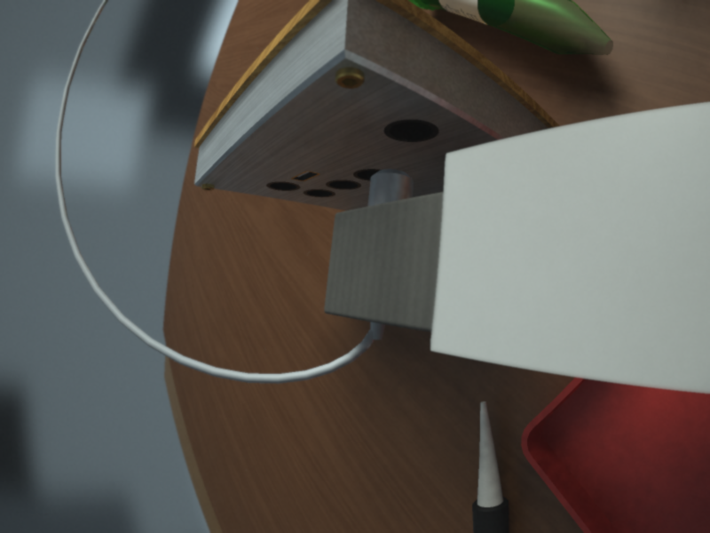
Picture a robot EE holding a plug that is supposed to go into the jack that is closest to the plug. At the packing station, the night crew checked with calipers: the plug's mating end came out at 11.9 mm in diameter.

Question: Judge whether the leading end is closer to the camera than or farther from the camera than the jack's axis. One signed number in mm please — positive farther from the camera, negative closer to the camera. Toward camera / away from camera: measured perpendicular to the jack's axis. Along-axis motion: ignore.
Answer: 4

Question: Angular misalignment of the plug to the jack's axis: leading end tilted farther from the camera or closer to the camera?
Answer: farther

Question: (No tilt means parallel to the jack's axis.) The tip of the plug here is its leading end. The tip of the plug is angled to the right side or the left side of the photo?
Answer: It is angled to the right side.
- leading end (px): (392, 174)
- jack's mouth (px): (411, 131)
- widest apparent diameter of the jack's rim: 44 px
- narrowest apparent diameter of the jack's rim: 18 px
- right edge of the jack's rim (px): (433, 131)
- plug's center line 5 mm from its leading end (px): (391, 191)
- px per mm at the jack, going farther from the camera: 1.5
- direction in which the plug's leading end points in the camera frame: [0.11, -0.99, 0.09]

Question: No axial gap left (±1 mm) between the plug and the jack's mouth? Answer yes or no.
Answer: no
